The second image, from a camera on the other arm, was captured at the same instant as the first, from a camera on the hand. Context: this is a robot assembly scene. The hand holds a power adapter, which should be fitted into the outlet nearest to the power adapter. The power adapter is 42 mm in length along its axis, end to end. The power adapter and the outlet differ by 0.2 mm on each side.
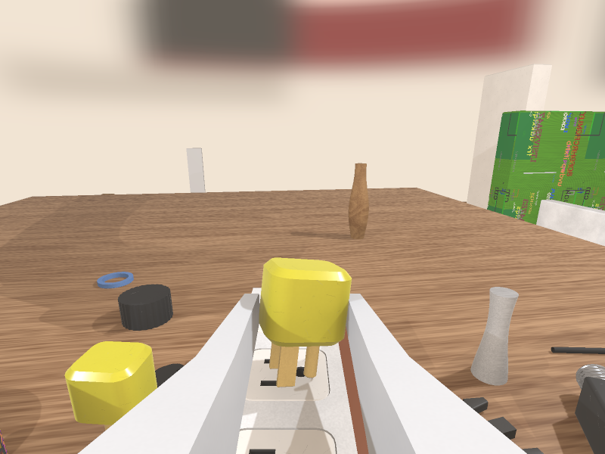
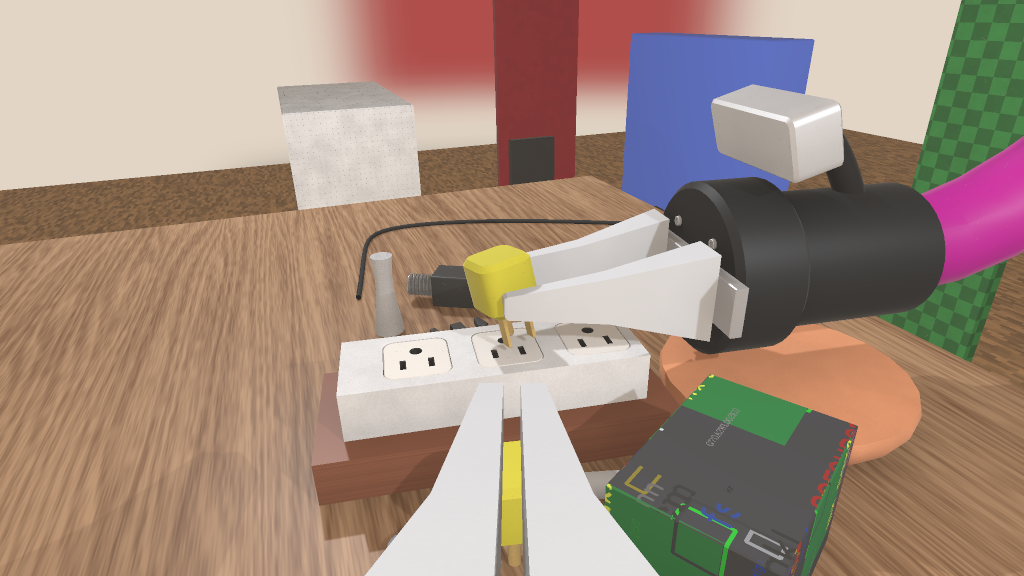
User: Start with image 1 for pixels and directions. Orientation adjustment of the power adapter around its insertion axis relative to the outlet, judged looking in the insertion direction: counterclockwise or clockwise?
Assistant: clockwise

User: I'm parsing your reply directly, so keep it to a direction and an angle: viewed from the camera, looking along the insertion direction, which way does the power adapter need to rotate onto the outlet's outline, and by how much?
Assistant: clockwise 16°

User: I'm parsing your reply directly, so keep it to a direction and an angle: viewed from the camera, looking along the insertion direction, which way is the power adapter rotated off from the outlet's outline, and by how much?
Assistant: counterclockwise 16°

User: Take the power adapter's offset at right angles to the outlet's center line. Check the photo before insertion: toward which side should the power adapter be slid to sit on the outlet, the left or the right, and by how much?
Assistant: The left, 3.4 mm

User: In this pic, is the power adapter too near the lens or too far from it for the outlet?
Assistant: Too near

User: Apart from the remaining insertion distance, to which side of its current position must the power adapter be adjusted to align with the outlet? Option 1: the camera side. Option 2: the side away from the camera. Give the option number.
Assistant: 2

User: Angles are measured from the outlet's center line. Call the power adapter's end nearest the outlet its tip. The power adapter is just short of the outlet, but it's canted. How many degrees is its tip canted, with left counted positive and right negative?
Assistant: +7°

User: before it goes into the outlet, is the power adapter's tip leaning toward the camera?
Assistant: yes

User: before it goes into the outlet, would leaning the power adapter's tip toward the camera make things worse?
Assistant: yes

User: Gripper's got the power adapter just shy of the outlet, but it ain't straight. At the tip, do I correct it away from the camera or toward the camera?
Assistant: Away
